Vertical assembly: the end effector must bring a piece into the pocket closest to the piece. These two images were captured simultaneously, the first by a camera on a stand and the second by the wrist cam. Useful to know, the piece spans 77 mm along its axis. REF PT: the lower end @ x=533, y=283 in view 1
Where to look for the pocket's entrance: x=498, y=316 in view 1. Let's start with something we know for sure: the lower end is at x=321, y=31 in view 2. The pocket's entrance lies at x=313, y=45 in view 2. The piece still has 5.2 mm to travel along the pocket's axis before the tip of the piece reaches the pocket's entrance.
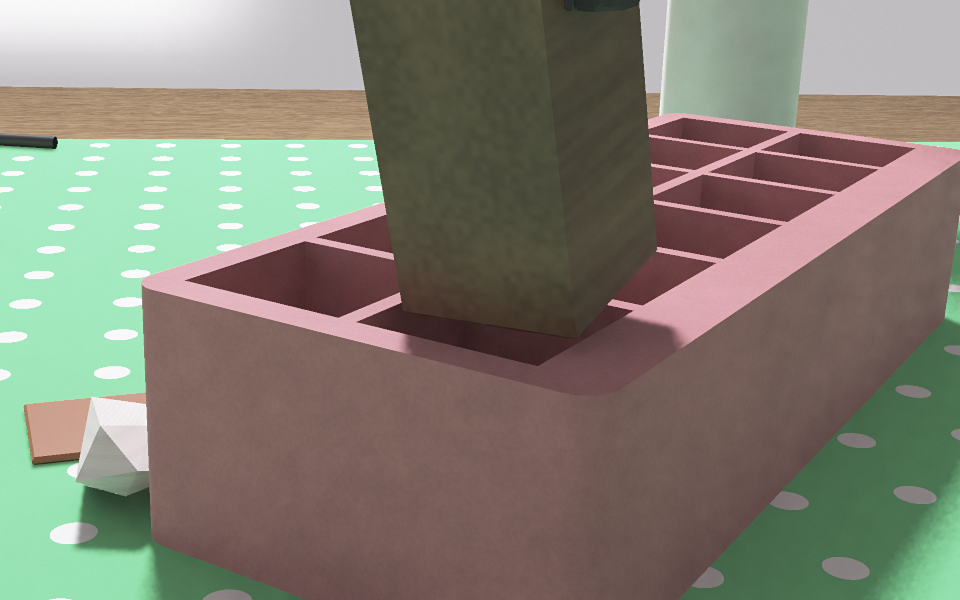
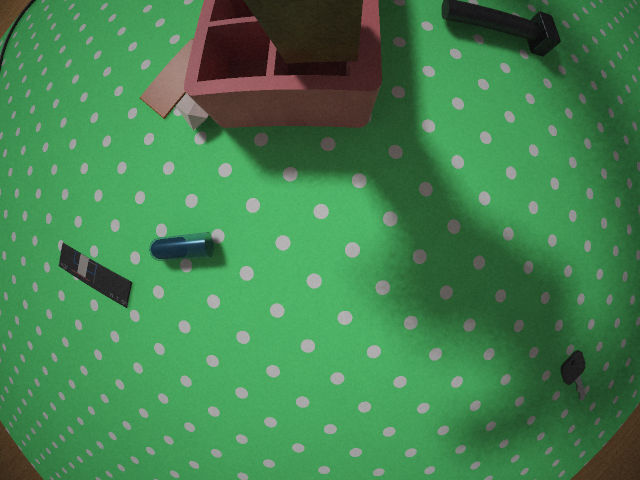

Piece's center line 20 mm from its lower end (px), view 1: x=519, y=170
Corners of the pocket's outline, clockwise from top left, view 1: x=355, y=322, x=466, y=275, x=634, y=310, x=537, y=366
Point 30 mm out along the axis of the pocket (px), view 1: x=506, y=133
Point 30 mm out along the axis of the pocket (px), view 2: x=309, y=2
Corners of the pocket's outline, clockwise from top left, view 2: x=279, y=19, x=350, y=19, x=349, y=76, x=273, y=75
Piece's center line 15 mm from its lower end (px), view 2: x=318, y=17
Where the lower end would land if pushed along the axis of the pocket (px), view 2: x=321, y=38
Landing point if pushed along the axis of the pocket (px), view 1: x=531, y=314
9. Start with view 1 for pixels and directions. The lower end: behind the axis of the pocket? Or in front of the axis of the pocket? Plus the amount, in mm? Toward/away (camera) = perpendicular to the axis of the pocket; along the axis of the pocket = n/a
1.8 mm behind
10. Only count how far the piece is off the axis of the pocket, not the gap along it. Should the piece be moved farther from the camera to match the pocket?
No
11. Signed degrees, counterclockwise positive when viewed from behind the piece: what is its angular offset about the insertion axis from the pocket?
+2
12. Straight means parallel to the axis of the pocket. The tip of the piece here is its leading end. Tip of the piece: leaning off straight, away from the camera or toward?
Away
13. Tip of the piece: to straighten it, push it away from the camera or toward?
Toward
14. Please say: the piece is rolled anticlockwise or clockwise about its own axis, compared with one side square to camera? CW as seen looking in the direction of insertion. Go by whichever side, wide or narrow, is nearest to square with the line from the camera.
Clockwise
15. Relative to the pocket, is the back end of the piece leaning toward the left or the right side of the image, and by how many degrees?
Toward the left side, 9 degrees
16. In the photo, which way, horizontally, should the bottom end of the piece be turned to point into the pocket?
Left
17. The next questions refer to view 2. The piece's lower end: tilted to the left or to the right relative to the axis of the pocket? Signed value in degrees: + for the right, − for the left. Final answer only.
4
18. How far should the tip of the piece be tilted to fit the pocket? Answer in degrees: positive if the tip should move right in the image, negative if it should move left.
-4°
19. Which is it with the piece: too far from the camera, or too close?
Too far from the camera, 3.8 mm.
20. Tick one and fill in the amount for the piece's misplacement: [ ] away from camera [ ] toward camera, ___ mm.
Away from camera, 3.8 mm
